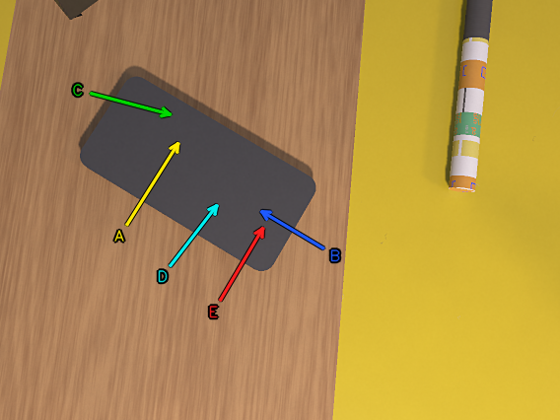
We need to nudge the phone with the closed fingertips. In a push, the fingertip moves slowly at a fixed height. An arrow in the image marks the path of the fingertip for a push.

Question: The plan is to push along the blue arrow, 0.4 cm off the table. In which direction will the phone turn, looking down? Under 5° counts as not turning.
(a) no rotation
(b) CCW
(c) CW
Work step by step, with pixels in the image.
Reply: The push goes from (323, 248) to (261, 211).
In the image, it goes mostly left.
The center of mass is at (197, 172).
The push's line passes through the center of mass.
Pushing left, through the center of mass, slides it with almost no turn.
Answer: a
